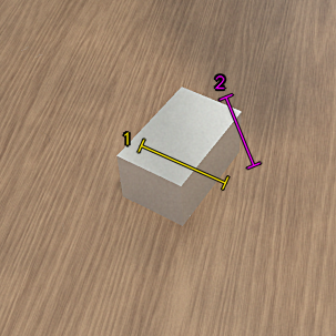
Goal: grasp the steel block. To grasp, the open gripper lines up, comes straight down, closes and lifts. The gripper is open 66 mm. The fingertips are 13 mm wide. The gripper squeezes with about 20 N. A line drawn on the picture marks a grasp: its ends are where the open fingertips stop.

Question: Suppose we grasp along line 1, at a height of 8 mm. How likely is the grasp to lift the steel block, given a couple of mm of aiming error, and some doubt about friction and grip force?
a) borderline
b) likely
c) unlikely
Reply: b
